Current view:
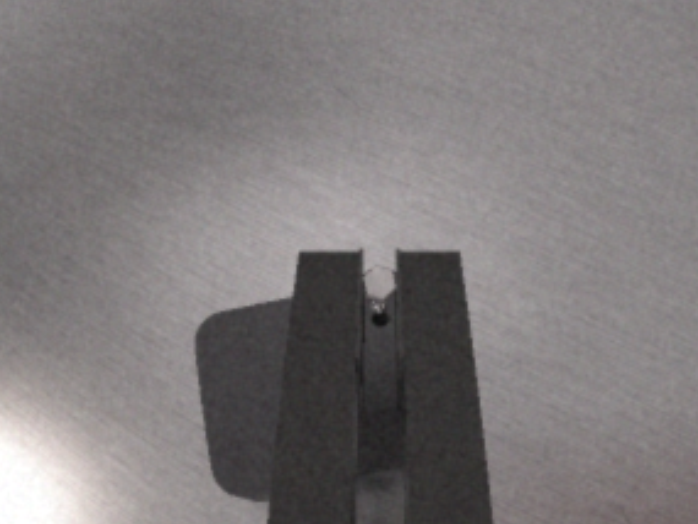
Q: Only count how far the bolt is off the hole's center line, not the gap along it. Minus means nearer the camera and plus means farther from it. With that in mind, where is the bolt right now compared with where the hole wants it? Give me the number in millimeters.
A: -3.6 mm

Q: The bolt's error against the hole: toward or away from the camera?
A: Toward

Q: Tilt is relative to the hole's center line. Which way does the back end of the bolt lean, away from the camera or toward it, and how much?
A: Toward the camera, 13 degrees.

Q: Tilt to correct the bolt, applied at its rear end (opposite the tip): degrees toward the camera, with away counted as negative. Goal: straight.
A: -13°
